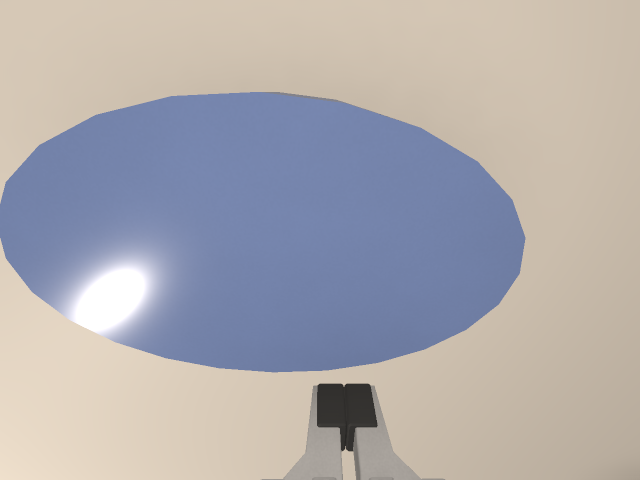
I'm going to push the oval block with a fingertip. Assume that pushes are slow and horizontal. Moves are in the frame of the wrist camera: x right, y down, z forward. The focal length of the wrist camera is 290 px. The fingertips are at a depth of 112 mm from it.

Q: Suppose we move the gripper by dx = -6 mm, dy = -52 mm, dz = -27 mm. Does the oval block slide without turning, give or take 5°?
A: No.

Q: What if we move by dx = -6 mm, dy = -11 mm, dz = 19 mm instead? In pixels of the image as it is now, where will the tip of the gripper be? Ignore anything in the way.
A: [326, 348]

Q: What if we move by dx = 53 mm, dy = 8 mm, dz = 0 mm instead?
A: [479, 416]
